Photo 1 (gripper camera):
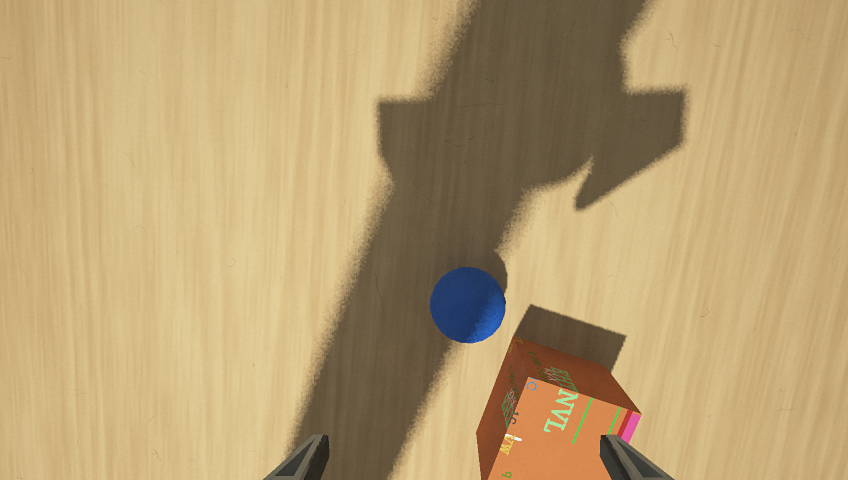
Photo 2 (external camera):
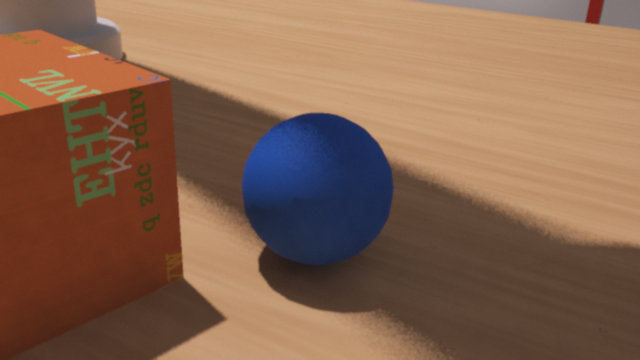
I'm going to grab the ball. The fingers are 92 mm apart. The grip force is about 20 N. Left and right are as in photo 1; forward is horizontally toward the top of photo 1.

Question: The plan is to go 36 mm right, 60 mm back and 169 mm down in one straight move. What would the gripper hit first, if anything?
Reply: The box
